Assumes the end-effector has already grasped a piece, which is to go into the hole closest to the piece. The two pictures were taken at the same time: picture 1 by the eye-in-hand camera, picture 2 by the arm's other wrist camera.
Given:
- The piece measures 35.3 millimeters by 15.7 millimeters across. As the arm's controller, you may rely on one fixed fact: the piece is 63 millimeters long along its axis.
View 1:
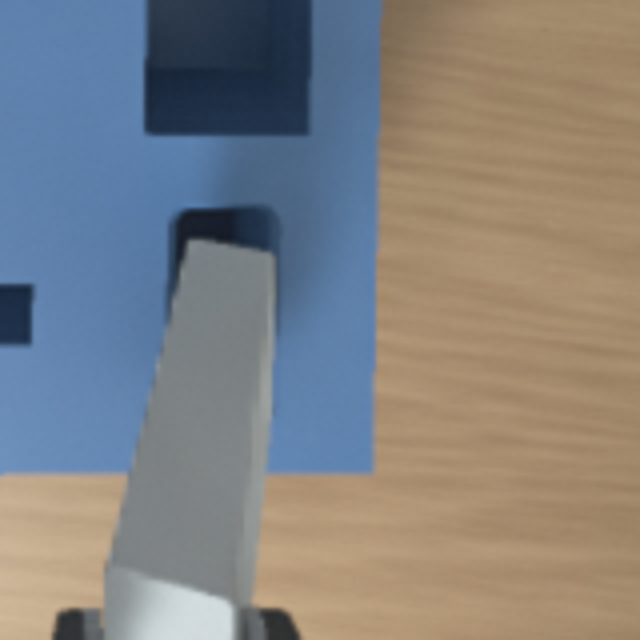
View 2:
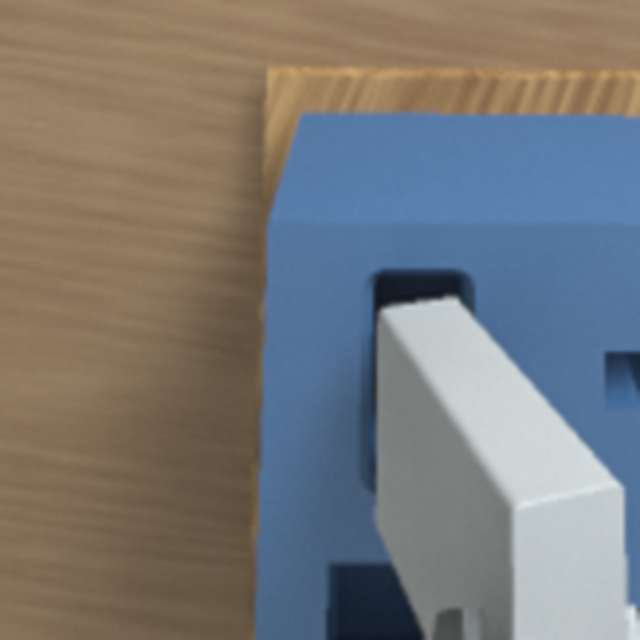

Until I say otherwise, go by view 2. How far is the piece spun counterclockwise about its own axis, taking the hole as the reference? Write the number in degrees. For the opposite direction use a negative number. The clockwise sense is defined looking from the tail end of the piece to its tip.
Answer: 0
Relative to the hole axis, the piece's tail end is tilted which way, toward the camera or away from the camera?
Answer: Toward
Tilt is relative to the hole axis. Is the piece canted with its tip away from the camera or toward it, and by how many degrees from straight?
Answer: Tip away from the camera, 8°
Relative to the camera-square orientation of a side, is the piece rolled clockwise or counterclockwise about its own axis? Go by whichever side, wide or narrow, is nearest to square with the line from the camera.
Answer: Clockwise
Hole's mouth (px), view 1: [222, 315]
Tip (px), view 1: [229, 336]
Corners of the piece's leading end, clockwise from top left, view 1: [187, 236], [276, 252], [270, 436], [183, 416]
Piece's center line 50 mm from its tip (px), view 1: [182, 610]
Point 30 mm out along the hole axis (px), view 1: [257, 427]
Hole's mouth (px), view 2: [417, 380]
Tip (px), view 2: [418, 410]
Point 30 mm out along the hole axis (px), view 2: [417, 503]
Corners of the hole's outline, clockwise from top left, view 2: [373, 278], [466, 279], [461, 483], [367, 483]
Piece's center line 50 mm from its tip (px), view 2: [530, 590]
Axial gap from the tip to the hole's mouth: 7.4 mm
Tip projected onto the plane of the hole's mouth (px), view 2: [418, 383]
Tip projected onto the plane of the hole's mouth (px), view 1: [221, 312]
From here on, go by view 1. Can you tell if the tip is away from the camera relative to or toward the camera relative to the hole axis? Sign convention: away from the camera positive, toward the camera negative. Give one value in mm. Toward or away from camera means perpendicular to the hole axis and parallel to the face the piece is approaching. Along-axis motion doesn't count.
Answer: -0.5
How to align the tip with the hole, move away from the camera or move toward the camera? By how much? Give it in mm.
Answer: Away, 0.5 mm
